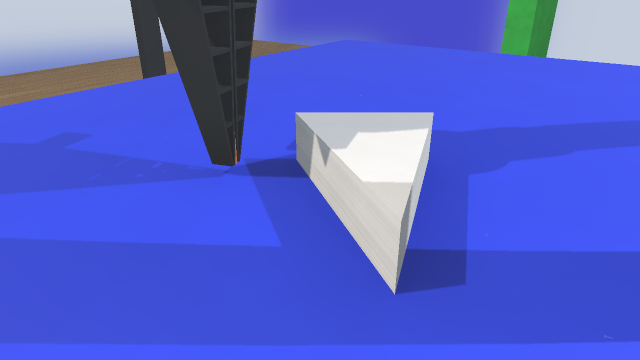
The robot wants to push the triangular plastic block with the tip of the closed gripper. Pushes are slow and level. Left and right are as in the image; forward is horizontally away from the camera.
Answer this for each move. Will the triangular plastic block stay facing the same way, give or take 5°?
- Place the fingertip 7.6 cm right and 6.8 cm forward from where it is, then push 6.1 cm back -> Yes.
